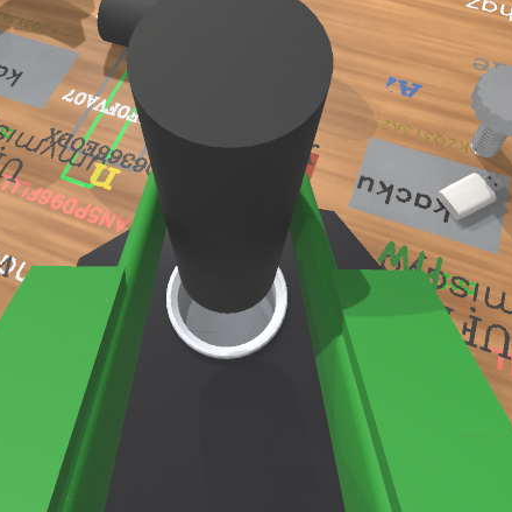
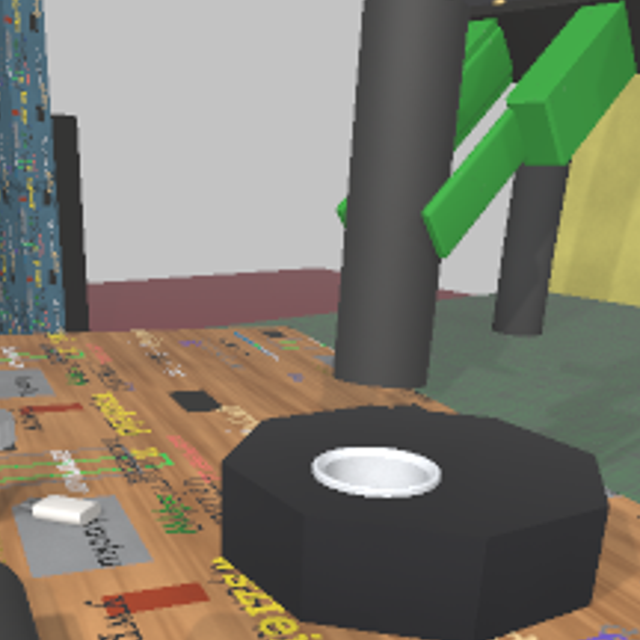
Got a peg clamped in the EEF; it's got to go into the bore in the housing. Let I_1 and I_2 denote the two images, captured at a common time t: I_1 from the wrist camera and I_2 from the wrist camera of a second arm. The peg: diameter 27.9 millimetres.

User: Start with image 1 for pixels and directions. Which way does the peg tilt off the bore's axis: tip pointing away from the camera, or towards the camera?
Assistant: away
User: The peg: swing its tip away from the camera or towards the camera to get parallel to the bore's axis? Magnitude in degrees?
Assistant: towards, 5°
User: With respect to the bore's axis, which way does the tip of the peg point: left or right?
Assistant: left
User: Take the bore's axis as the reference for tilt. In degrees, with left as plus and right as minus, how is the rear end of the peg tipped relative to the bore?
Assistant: -2°
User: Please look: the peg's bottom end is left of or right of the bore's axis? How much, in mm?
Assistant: right, 1.4 mm
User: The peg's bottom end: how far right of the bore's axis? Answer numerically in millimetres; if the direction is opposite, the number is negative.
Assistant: +1.4
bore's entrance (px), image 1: (226, 294)
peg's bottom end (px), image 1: (227, 263)
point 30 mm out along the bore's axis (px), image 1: (222, 259)
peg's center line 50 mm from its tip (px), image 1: (228, 194)
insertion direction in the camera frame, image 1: [0.04, 0.53, 0.85]
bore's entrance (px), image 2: (376, 466)
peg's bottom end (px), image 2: (379, 380)
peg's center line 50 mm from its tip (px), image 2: (397, 199)
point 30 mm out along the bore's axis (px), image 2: (384, 369)
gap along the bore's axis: 26.6 mm
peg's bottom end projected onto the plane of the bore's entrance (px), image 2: (373, 465)
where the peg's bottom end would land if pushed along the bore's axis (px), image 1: (231, 294)
